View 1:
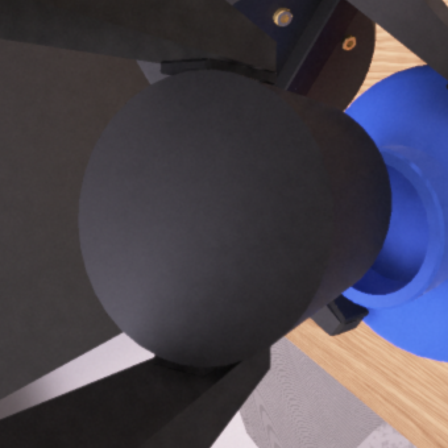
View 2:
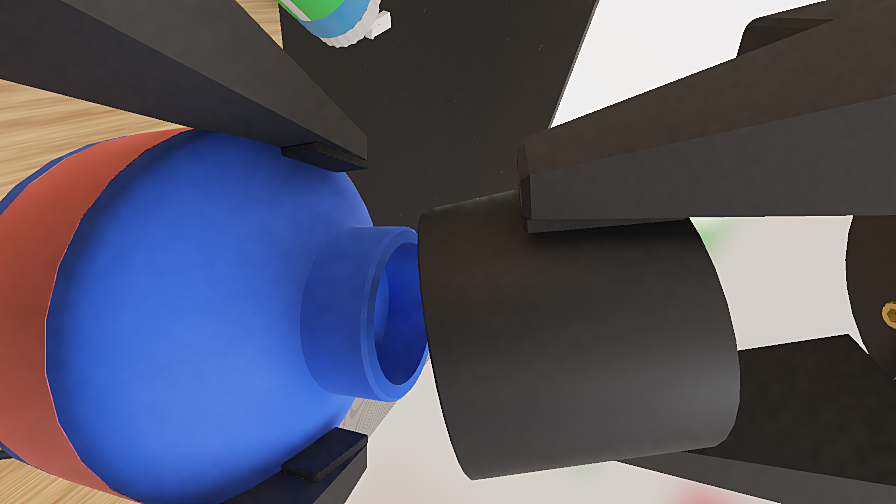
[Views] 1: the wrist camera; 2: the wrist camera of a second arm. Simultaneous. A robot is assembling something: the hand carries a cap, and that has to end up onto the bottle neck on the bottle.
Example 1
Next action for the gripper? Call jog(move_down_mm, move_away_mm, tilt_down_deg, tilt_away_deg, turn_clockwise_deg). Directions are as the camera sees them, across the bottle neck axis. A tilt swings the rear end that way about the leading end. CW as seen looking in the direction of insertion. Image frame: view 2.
jog(-3.2, 10.8, 14, -8, 0)
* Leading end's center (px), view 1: (294, 199)
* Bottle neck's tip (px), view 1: (369, 227)
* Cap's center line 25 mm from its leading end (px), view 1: (215, 211)
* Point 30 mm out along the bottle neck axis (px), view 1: (259, 257)
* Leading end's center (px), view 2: (451, 333)
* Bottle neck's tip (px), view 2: (408, 311)
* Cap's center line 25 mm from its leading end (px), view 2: (612, 303)
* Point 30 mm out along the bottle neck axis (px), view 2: (567, 321)
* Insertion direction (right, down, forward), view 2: [-0.95, -0.01, 0.30]
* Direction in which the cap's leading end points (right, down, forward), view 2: [-0.97, 0.21, 0.11]
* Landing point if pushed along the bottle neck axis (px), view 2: (381, 327)
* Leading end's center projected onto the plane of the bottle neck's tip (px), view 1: (333, 193)
